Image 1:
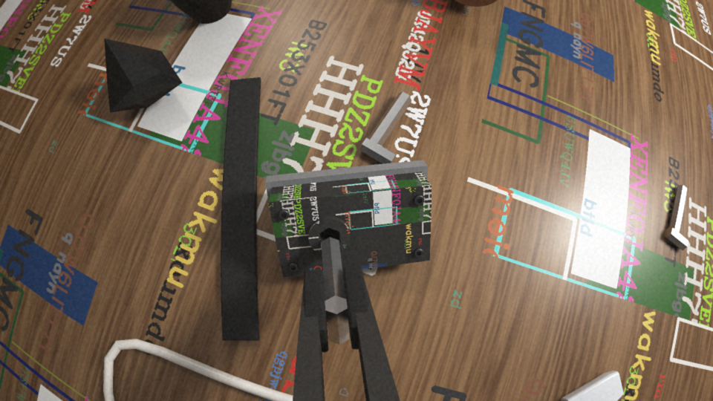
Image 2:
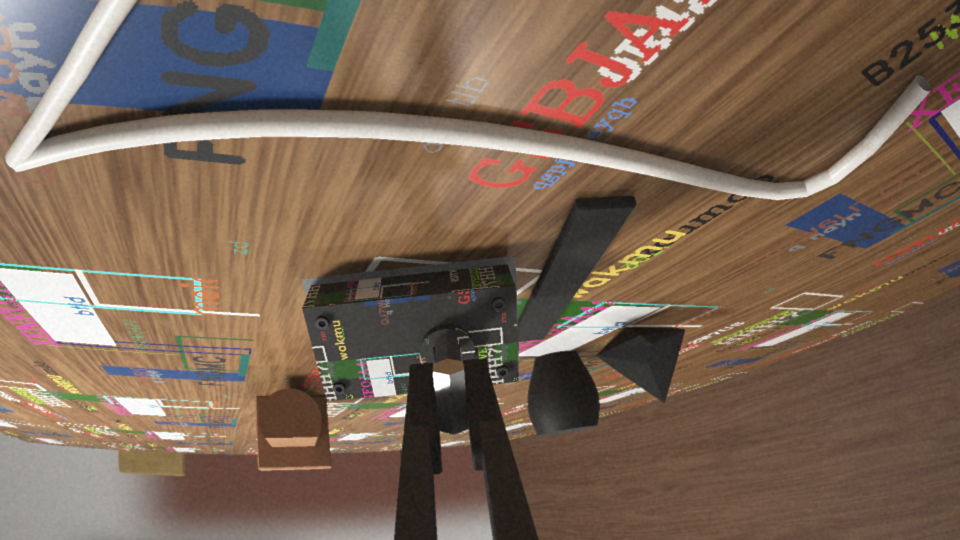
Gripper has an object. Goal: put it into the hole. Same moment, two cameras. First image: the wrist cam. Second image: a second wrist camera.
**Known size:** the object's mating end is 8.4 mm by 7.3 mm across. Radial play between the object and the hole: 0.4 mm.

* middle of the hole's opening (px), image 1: [329, 238]
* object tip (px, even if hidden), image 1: [330, 244]
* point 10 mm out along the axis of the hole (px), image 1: [330, 251]
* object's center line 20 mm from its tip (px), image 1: [333, 278]
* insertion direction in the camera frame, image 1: [-0.10, -0.43, 0.90]
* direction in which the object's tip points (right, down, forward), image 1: [-0.11, -0.54, 0.83]
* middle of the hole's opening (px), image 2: [447, 352]
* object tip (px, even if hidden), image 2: [446, 346]
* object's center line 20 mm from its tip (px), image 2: [449, 378]
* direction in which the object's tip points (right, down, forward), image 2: [-0.09, -0.31, 0.95]
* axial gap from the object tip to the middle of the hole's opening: 0.6 mm
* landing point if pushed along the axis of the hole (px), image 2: [446, 345]
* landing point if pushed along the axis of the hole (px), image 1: [330, 243]

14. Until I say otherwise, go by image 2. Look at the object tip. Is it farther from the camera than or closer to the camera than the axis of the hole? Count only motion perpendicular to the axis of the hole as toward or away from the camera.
closer

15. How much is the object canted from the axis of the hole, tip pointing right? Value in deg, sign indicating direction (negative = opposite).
0

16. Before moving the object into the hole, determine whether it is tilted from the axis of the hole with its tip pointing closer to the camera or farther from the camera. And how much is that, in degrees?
7° farther

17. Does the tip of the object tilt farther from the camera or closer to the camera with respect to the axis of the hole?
farther

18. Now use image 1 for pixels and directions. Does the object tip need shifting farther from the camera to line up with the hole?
no

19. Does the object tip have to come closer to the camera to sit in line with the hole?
yes
